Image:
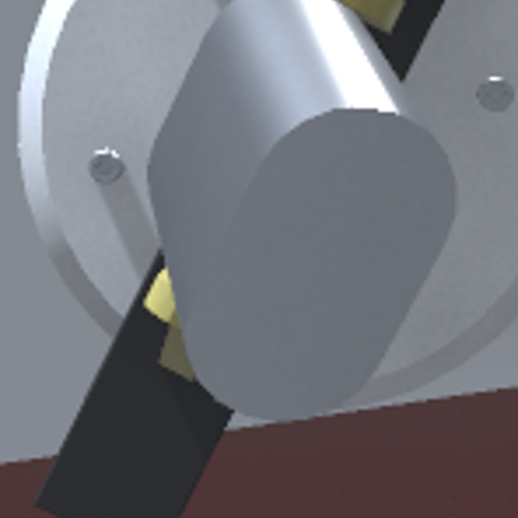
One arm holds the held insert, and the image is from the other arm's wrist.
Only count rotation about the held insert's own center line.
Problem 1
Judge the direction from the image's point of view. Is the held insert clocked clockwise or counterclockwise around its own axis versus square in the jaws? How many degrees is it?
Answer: 3° counterclockwise
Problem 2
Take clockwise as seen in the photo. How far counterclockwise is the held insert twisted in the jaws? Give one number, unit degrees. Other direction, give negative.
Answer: 3
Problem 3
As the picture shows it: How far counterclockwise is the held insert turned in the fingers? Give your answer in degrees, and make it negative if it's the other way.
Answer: 3
